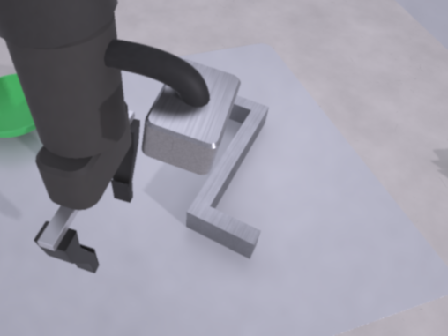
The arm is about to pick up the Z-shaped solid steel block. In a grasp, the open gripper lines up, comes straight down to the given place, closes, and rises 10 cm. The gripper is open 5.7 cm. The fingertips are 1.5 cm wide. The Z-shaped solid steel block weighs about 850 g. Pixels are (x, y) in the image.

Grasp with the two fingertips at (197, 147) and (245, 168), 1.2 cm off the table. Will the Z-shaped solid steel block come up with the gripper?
Yes.
